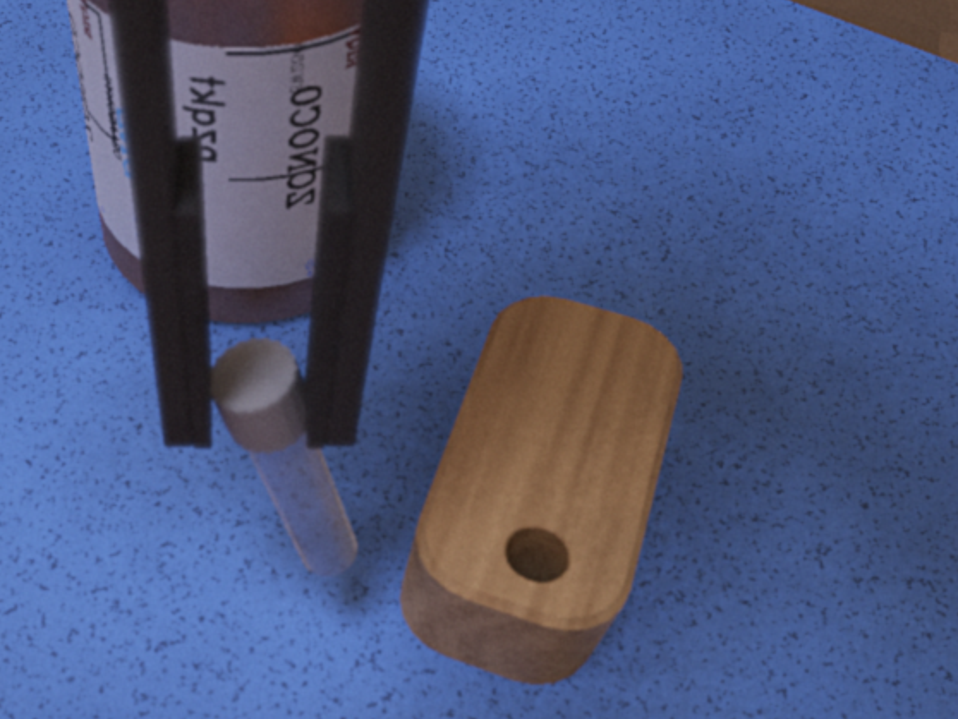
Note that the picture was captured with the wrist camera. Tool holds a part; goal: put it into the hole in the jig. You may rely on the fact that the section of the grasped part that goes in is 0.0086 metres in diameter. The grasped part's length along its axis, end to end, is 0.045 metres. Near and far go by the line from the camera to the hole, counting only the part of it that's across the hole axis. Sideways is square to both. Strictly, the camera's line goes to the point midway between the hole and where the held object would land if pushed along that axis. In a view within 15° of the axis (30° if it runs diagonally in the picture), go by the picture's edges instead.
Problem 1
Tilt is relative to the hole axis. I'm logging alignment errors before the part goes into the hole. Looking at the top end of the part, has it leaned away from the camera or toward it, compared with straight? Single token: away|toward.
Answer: toward
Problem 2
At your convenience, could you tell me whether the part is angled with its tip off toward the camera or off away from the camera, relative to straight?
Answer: Away
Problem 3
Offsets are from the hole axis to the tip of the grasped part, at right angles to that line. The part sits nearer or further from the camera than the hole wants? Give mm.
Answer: Nearer, 14.2 mm.
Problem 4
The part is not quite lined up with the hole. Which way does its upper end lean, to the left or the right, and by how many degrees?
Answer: To the left, 14°
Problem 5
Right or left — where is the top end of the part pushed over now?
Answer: It is pushed over to the left.
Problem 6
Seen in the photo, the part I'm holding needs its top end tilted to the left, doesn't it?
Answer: No
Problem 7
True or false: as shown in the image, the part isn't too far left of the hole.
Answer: False
